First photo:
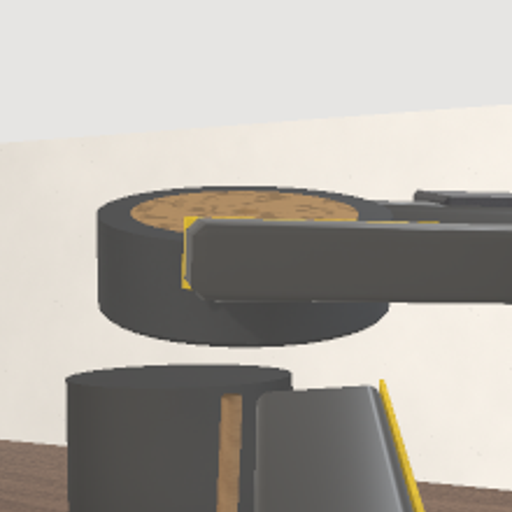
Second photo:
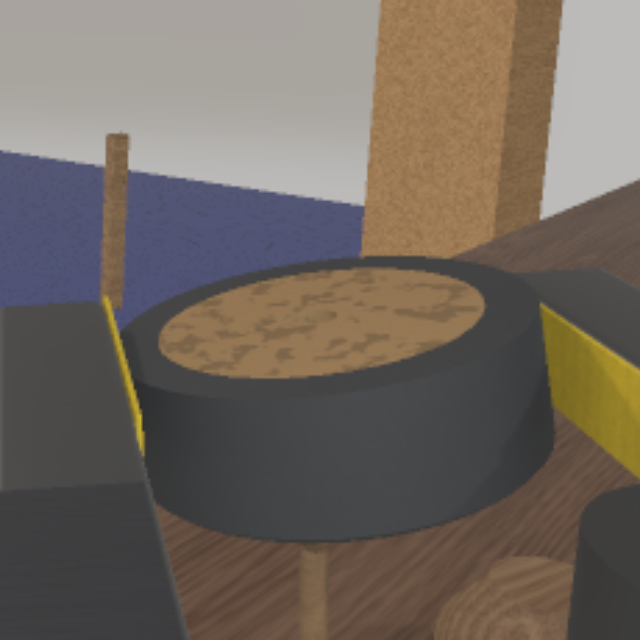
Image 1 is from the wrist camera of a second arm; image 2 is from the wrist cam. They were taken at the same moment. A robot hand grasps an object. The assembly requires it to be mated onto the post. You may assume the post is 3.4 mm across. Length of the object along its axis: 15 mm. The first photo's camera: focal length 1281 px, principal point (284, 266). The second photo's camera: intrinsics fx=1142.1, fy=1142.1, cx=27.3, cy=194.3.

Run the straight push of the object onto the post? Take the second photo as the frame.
Not yet. Tilt the object's tail end 9° right, pivoting on its leading end. Shift the object 2.2 mm left and 1.0 mm farther from the camera. Then guide it straight on.

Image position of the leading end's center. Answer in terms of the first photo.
(244, 305)

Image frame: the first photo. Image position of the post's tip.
(232, 394)

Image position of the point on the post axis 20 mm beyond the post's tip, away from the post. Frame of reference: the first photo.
(237, 269)

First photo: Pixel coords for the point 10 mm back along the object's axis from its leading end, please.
(244, 245)

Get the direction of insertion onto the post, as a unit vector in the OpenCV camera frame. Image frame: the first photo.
[-0.05, 1.00, 0.08]

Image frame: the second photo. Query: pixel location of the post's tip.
(314, 547)

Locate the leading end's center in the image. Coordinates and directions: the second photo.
(335, 443)

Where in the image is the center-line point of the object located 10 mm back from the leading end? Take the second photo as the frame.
(322, 362)

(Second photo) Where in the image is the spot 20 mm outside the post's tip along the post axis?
(316, 391)

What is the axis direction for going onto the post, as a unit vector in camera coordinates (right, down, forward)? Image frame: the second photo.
[0.04, 0.97, 0.23]

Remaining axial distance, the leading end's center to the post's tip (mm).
14.1 mm

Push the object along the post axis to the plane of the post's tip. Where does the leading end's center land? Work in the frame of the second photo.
(333, 553)

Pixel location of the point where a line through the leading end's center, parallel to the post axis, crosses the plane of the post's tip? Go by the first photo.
(240, 392)

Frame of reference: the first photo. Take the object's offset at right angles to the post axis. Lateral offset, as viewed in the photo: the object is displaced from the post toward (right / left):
Right

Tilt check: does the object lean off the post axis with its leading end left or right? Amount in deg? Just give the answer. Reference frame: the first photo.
2° right

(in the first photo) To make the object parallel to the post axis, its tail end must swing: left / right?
right

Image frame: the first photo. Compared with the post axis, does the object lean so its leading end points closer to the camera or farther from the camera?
farther

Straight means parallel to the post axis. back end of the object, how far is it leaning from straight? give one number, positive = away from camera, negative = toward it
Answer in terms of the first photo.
-9°
